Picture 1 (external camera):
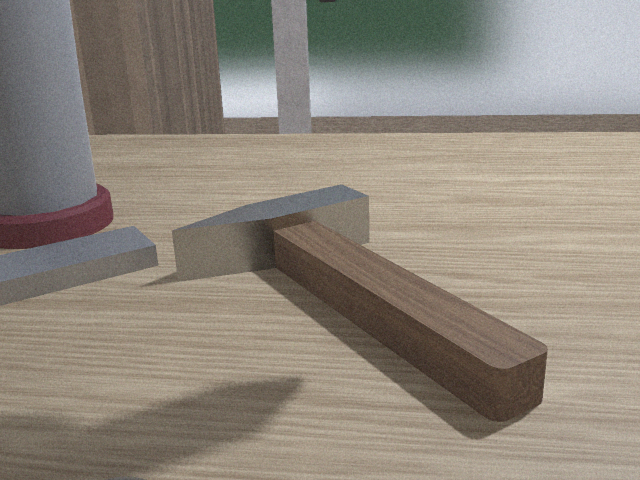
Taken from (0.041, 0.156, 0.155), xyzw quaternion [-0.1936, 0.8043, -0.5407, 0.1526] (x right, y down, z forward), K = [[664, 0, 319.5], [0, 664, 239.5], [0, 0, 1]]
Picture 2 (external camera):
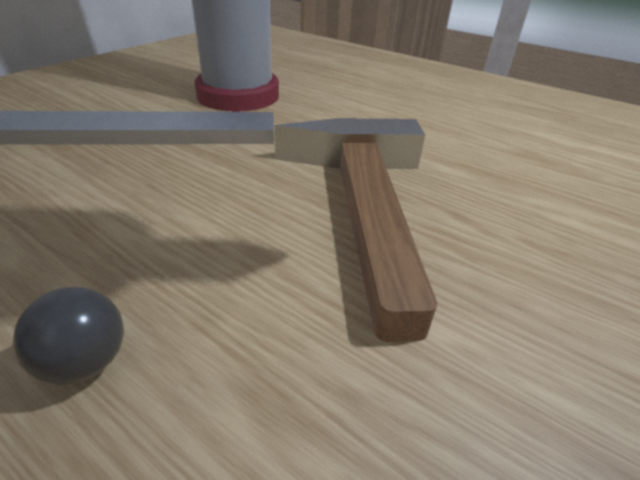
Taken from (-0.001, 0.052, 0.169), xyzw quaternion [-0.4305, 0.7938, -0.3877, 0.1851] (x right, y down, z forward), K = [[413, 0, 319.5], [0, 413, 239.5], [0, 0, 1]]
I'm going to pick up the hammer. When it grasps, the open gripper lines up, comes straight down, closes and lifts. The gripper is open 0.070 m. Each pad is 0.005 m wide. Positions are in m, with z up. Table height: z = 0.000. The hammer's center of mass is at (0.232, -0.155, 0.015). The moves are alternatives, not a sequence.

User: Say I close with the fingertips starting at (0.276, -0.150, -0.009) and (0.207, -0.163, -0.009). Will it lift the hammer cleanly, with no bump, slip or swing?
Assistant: No

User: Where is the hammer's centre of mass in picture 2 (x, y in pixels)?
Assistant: (362, 148)

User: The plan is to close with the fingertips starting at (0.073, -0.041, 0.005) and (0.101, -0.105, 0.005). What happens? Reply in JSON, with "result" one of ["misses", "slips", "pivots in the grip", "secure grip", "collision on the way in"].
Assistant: {"result": "slips"}
